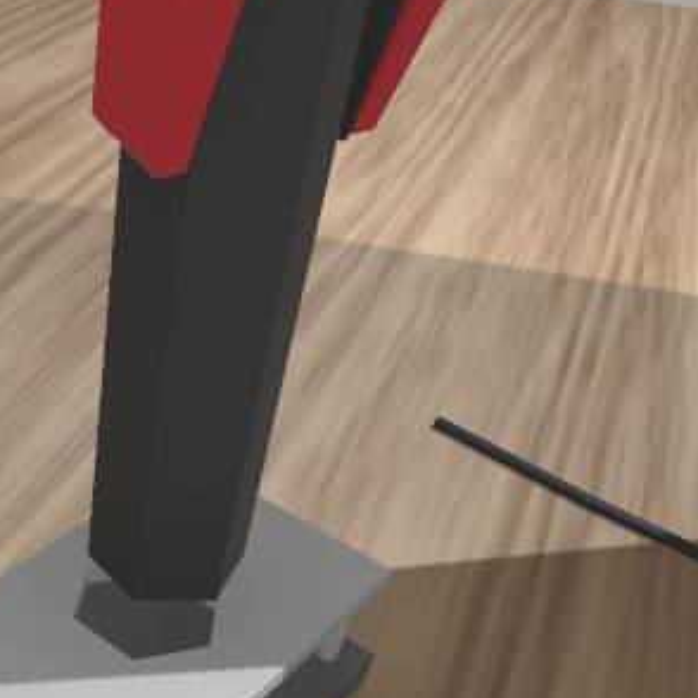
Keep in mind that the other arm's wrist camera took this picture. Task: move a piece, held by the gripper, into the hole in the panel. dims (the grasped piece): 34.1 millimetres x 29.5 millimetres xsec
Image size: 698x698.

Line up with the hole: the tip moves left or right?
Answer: Left

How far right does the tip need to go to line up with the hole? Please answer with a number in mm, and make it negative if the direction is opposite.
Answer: -2

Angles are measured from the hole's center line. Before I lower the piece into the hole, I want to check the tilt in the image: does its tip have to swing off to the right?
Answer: No

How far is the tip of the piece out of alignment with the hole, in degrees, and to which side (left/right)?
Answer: 2 degrees, right

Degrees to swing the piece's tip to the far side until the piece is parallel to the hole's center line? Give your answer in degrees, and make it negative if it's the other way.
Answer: +1

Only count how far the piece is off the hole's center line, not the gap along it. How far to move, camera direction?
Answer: 5 mm toward the camera.

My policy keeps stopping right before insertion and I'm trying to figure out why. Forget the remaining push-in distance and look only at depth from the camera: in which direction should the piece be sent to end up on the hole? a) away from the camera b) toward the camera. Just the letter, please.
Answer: b

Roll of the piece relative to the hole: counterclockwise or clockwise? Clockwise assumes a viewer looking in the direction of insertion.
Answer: Clockwise

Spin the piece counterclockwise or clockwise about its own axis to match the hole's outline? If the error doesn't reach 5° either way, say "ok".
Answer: Counterclockwise

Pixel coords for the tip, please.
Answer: (165, 554)

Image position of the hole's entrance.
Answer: (147, 604)

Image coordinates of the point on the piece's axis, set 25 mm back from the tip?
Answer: (180, 458)

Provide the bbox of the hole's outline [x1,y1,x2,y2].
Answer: [75, 556, 218, 658]

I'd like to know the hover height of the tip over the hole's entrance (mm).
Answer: 11 mm

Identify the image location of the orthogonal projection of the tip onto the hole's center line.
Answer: (154, 568)

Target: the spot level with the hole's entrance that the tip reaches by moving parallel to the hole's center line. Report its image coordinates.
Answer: (158, 590)

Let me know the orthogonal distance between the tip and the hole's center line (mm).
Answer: 6 mm
